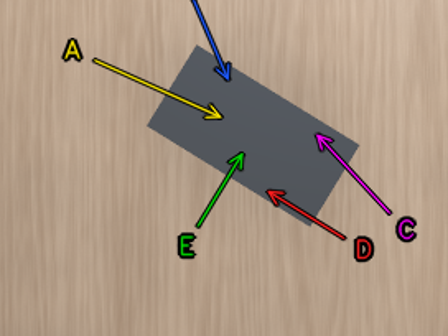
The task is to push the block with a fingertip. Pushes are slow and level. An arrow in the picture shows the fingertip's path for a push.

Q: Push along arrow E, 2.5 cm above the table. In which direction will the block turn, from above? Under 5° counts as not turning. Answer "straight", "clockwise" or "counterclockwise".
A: straight
